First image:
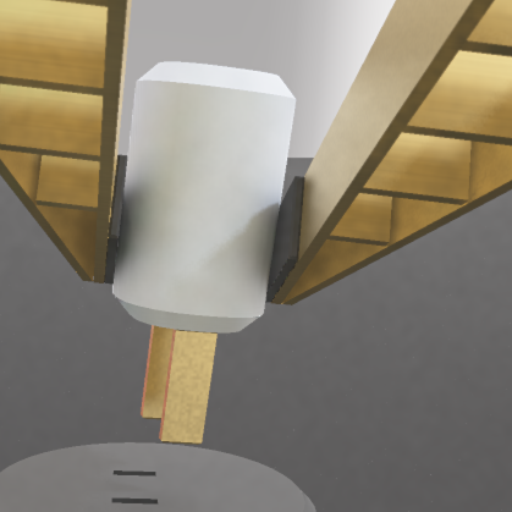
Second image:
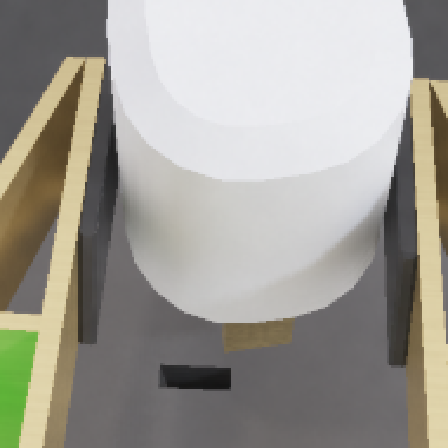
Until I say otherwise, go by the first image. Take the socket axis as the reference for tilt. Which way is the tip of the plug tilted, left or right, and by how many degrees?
Left, 5 degrees
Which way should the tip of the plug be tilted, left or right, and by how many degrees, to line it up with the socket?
Right, 5 degrees
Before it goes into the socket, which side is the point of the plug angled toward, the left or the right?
It's angled toward the left.
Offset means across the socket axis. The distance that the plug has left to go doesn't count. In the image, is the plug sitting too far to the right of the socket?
Yes
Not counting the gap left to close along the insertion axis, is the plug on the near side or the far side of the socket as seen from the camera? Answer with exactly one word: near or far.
far
